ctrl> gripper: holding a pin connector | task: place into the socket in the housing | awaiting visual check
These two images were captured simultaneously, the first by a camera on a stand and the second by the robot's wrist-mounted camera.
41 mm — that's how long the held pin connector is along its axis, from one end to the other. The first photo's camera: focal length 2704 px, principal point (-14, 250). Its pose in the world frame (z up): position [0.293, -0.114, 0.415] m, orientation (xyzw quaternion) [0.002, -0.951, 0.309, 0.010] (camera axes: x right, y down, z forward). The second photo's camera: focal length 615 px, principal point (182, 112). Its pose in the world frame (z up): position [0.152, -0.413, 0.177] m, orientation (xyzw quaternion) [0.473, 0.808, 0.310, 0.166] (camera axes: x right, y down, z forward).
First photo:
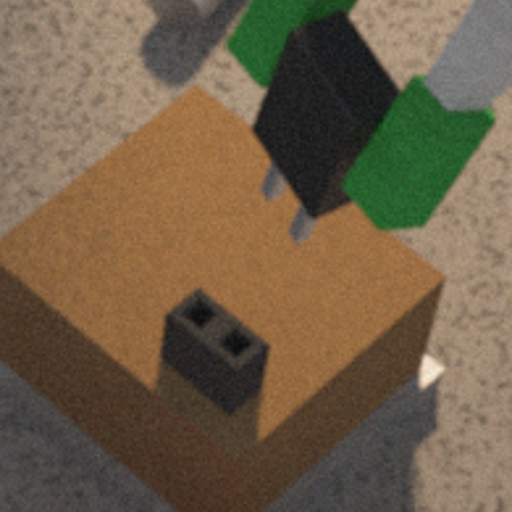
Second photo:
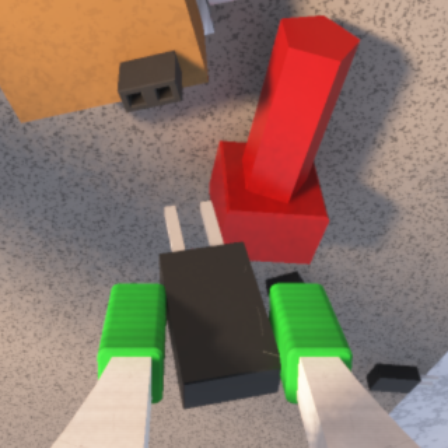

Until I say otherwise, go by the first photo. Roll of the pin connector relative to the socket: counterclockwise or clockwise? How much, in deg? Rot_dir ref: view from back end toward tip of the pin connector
14.6° clockwise

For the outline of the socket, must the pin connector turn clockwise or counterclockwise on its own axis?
counterclockwise

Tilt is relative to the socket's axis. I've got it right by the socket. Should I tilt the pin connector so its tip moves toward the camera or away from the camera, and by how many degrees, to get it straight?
Tip toward the camera, 5.6°

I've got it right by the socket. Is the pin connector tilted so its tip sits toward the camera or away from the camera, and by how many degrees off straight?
Tip away from the camera, 5.6°

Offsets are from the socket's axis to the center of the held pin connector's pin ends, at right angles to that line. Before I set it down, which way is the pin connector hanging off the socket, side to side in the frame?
Right

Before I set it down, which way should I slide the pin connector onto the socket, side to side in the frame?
Left

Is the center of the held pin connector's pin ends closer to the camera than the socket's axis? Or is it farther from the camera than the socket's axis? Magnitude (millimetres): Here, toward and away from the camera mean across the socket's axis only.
5 mm closer

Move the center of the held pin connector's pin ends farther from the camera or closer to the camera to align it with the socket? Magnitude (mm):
5 mm farther
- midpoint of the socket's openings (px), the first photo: (217, 328)
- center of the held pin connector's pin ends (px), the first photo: (284, 213)
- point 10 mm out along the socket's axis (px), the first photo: (223, 293)
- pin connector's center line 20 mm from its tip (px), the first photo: (314, 144)
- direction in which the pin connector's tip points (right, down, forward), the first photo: [-0.12, 0.48, 0.87]
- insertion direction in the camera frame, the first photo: [-0.02, 0.59, 0.81]
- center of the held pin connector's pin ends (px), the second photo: (187, 207)
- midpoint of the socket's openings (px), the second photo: (150, 96)
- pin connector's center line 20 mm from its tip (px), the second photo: (206, 284)
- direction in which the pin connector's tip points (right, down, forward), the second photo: [-0.18, -0.62, 0.76]
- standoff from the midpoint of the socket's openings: 40 mm
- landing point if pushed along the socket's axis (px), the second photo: (183, 90)
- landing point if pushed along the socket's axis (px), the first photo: (257, 363)
